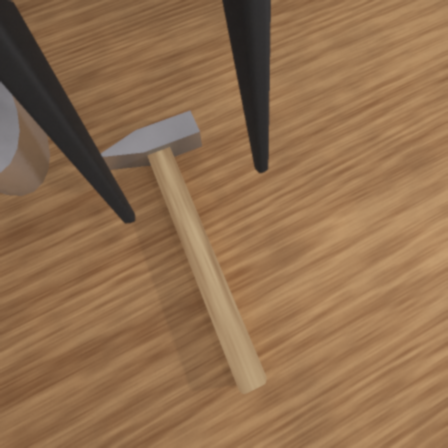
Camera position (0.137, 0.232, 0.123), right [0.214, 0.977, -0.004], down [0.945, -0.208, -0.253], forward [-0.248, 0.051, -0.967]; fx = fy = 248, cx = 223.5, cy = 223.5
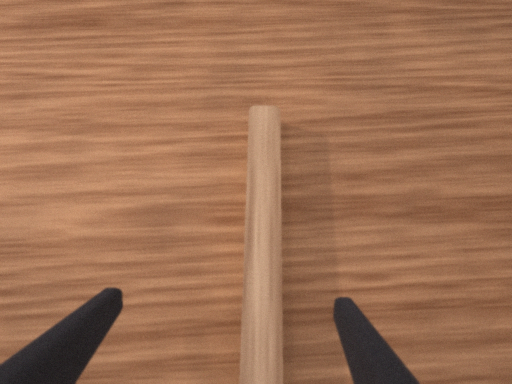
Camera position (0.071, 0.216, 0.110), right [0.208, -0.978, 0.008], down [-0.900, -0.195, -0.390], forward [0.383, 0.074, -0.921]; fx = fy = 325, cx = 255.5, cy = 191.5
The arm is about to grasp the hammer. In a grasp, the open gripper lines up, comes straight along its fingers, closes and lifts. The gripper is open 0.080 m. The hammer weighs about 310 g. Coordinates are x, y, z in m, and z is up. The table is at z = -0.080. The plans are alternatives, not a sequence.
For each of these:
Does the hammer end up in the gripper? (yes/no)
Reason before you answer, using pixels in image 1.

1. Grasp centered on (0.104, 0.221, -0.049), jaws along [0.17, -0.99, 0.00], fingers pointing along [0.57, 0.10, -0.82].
Open fingertips: (145, 266) and (251, 223)
Their height above the table: 0.031 m
Way in: clear.
Between the pads: nothing. They close 0.013 m short of it.
Answer: no

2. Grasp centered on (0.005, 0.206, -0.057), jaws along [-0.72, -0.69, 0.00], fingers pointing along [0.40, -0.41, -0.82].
Open fingertips: (123, 111) and (200, 158)
Their height above the table: 0.023 m
Way in: clear.
The fingers overlap it by 0.003 m from their tips.
They meet a corner or a slope.
That's too steep for friction to hold.
Answer: no
